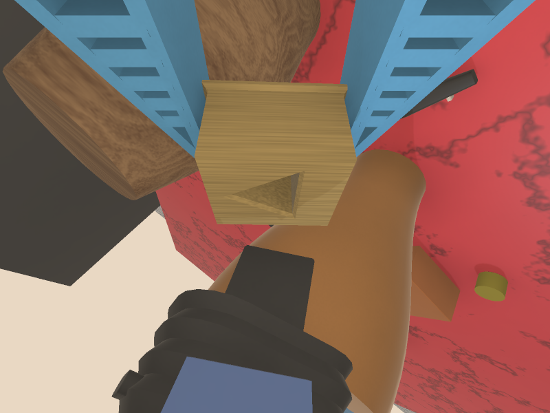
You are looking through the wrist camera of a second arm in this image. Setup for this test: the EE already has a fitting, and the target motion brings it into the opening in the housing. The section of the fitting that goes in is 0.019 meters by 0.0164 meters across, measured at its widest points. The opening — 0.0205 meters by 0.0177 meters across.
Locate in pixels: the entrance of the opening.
(274, 197)

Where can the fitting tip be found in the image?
(279, 263)

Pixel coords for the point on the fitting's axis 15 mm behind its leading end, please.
(264, 313)

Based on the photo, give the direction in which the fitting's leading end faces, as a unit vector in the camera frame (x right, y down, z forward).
[0.24, -0.65, 0.72]

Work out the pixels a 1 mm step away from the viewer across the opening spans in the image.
2.0

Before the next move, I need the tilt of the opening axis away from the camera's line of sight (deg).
57

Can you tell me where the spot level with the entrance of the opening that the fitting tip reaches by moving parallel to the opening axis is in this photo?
(278, 217)

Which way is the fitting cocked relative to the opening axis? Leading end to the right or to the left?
right

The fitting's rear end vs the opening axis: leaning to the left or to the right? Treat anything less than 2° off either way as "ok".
left

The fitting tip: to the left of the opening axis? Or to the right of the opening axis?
right

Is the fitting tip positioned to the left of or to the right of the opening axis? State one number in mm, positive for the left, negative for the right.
-1.3

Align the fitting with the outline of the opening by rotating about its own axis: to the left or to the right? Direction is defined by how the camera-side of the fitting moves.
left

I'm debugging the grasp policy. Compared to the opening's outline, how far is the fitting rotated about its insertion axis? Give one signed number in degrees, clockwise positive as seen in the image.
27°

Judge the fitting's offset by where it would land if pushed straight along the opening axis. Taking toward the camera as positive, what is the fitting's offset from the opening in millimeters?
-11.0 mm

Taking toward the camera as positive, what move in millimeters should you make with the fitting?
11.0 mm

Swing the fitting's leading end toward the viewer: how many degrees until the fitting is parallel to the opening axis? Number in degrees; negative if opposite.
17

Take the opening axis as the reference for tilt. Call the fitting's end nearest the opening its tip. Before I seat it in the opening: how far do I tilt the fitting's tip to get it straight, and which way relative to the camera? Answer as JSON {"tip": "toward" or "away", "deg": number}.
{"tip": "toward", "deg": 17}

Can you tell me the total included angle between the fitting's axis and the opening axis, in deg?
22
